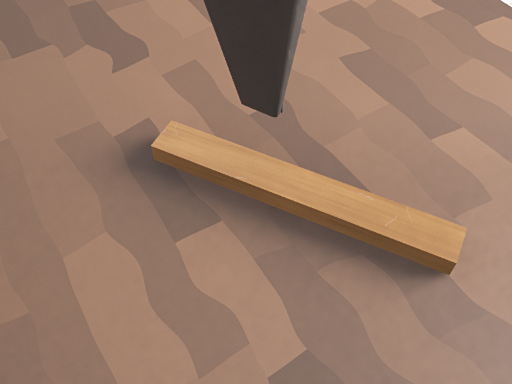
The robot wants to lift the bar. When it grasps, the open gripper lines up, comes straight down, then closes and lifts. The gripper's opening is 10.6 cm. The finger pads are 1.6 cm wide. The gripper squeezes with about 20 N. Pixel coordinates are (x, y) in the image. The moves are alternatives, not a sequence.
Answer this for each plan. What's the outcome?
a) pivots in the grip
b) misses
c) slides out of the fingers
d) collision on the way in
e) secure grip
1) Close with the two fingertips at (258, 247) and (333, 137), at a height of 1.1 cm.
e
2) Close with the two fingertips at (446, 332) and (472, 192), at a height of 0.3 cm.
e
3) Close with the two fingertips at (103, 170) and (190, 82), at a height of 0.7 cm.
b
